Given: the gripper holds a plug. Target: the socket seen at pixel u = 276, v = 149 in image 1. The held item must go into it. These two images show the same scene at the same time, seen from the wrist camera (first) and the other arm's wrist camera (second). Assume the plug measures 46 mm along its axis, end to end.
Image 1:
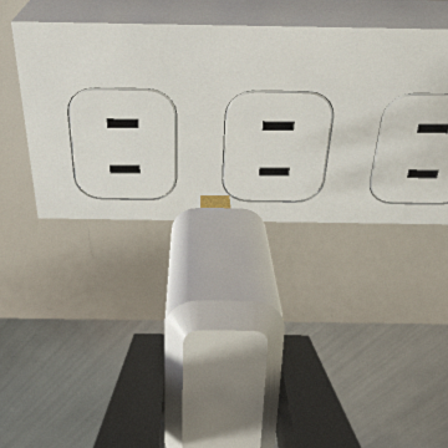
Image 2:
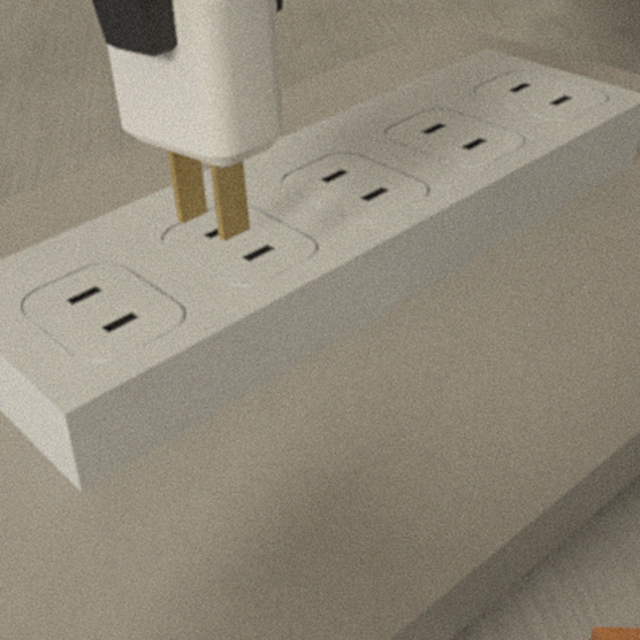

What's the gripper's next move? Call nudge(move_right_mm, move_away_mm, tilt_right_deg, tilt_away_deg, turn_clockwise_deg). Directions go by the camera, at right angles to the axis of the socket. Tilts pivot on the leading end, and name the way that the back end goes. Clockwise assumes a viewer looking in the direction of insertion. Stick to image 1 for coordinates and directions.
nudge(15.9, -8.0, -1, 7, 0)
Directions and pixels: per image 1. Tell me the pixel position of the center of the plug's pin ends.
(214, 222)
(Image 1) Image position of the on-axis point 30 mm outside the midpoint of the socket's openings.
(295, 237)
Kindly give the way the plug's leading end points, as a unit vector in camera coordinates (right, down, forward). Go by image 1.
[-0.01, -0.33, 0.94]
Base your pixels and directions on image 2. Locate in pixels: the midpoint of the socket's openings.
(238, 241)
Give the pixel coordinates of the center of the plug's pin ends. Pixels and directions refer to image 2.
(213, 226)
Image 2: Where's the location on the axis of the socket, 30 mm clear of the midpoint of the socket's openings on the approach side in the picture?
(233, 107)
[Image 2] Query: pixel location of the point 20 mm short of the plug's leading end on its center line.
(200, 123)
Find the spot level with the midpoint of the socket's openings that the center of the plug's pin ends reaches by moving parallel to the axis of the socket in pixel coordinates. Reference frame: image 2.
(217, 287)
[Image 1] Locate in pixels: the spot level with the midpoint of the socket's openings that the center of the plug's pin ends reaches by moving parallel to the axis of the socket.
(212, 184)
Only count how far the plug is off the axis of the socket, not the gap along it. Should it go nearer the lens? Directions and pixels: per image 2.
No
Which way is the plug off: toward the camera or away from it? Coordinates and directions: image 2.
Toward the camera, 17.1 mm.
